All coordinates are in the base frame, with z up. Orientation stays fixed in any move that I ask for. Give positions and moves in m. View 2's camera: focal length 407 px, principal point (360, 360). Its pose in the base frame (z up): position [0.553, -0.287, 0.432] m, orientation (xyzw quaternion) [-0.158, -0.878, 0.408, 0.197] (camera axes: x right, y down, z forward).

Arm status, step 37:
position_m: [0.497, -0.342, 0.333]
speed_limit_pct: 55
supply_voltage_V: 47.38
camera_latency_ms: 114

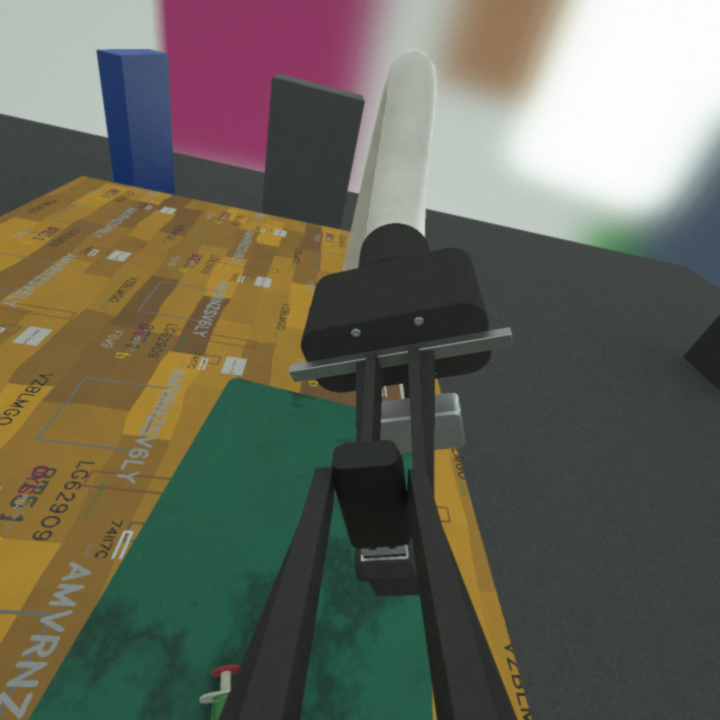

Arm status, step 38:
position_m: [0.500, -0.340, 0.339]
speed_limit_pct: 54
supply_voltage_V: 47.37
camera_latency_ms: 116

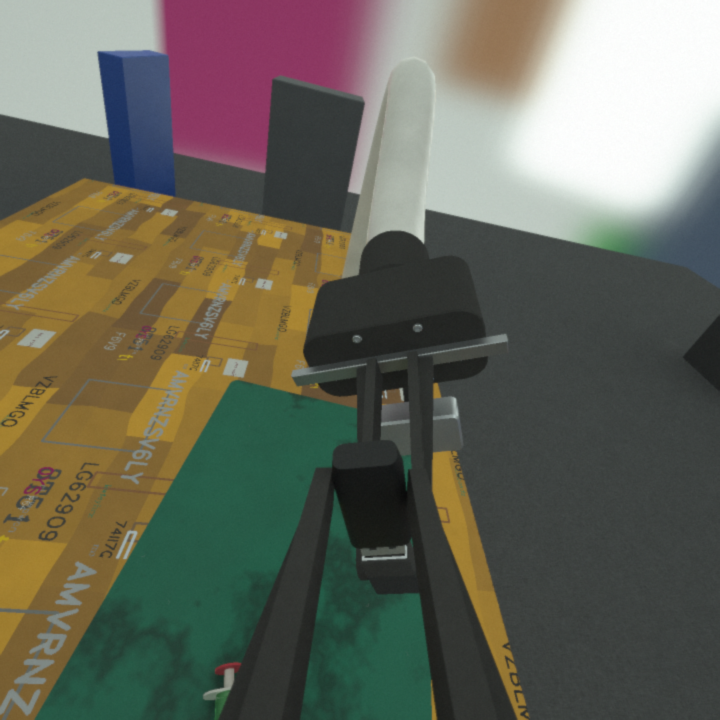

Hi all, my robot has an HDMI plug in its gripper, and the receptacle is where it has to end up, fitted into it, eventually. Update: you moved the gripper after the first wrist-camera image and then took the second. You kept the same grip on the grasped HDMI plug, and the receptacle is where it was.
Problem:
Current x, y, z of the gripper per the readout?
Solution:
[0.500, -0.340, 0.339]
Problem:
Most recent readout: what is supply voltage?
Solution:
47.37 V
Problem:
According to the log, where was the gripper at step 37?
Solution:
[0.497, -0.342, 0.333]
